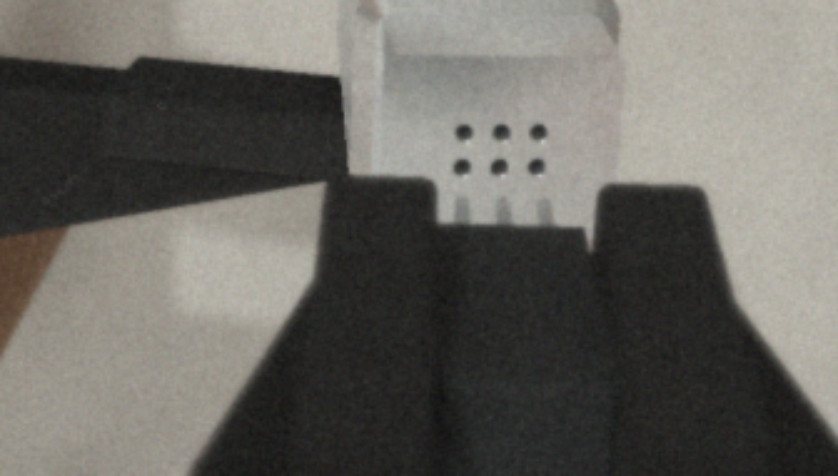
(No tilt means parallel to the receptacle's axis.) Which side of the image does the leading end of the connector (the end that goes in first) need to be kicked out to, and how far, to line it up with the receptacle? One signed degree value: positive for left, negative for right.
4°
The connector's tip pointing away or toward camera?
away
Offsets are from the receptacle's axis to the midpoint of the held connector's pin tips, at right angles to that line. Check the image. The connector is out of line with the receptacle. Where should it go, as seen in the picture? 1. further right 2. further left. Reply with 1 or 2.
1
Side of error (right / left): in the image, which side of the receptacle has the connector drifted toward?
Left
